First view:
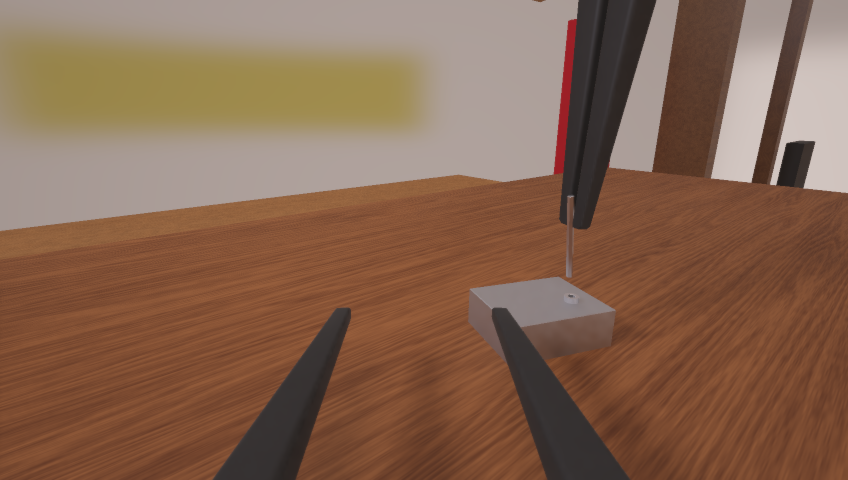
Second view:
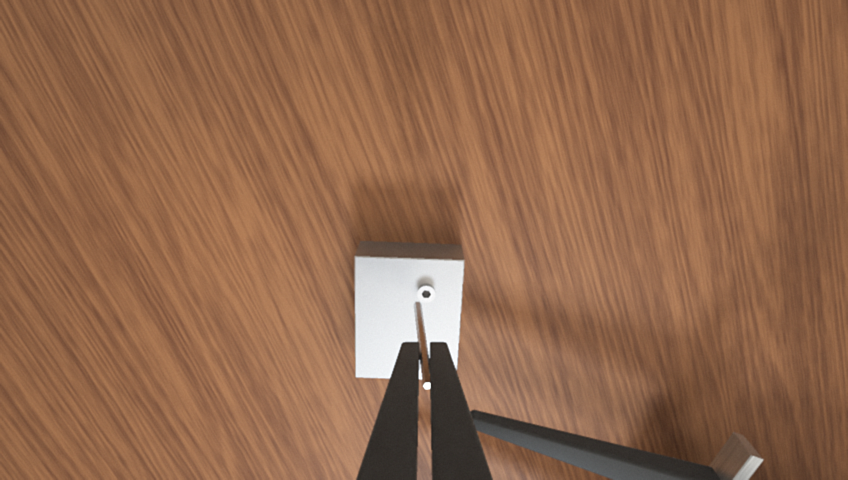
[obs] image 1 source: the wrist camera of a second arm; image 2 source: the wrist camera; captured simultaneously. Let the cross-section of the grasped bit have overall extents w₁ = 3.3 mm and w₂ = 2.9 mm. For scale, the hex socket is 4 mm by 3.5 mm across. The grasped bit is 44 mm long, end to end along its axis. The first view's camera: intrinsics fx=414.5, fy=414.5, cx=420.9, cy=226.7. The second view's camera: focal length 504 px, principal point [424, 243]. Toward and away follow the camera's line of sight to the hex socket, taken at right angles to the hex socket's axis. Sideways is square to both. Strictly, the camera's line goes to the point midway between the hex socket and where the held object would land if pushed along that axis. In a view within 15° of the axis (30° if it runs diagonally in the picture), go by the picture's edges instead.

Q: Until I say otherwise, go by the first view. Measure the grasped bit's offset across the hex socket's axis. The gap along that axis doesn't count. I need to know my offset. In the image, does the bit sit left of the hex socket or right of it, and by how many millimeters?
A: Left of it, 2 mm

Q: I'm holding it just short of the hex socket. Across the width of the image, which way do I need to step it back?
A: To the right.

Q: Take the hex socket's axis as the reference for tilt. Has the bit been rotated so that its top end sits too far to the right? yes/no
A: no

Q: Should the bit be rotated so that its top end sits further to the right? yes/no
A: yes

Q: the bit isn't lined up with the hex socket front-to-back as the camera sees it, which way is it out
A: back, away from the camera

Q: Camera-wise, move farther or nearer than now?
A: Nearer

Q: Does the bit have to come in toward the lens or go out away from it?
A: in

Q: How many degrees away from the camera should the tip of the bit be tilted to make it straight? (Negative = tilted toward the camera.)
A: -11°

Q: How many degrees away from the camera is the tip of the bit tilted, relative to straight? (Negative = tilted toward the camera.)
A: 11°

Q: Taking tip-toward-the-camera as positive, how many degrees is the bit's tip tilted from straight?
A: -11 degrees
